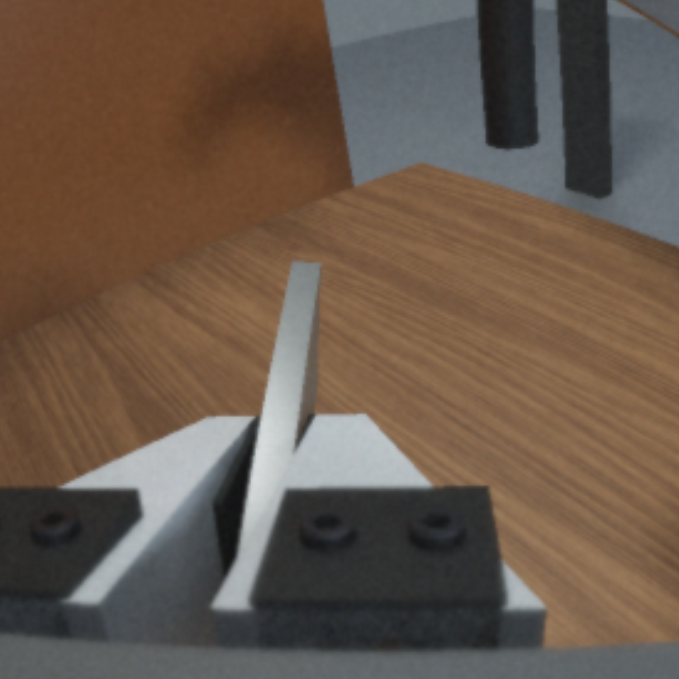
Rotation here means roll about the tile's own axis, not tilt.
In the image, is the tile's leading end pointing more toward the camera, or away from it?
Away
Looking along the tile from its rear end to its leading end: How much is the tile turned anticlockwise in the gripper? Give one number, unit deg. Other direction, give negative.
-7
